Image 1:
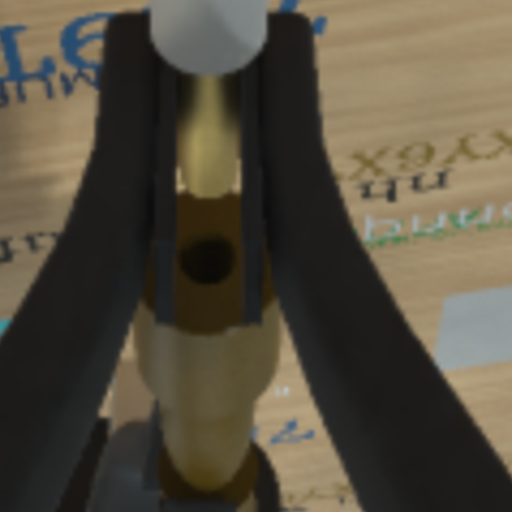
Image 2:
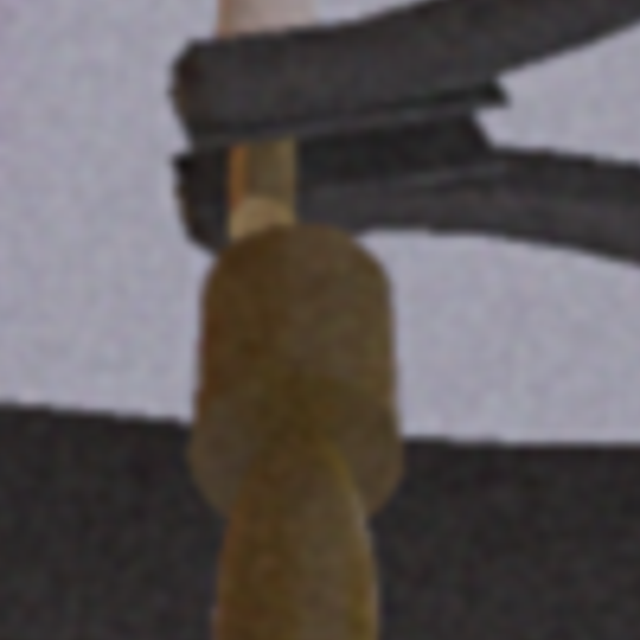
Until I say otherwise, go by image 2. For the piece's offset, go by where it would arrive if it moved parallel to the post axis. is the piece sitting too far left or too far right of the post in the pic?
too far right
